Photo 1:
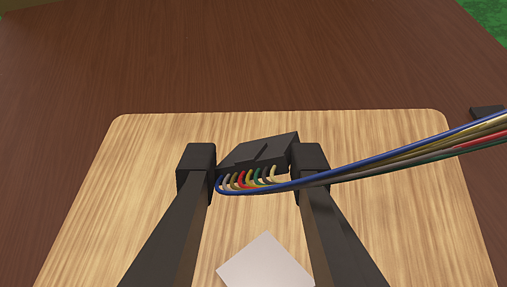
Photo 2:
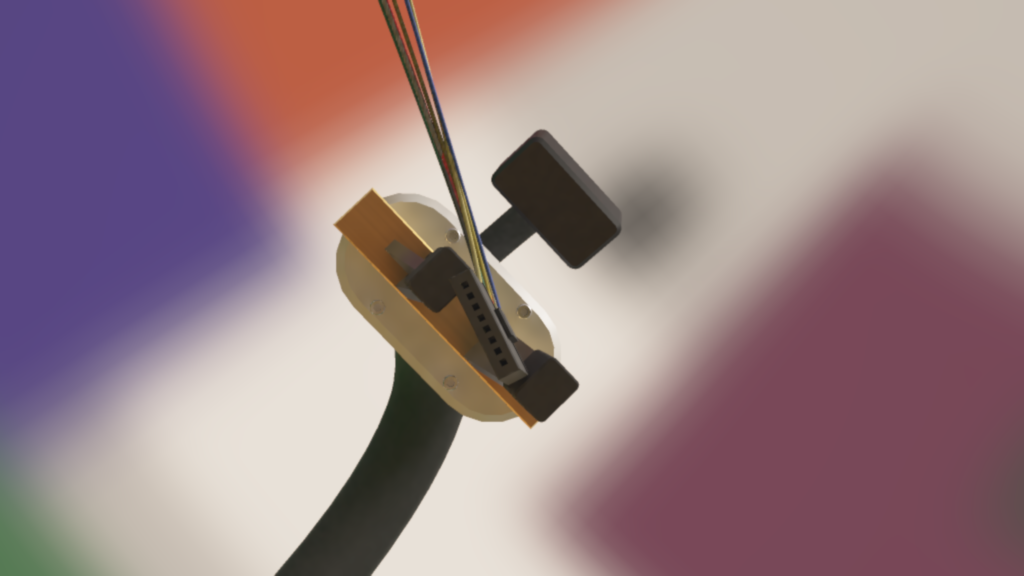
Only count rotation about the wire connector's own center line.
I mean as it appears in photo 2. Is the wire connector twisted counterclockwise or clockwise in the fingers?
clockwise
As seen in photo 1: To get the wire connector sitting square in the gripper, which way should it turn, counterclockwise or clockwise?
clockwise
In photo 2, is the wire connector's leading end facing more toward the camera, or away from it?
toward
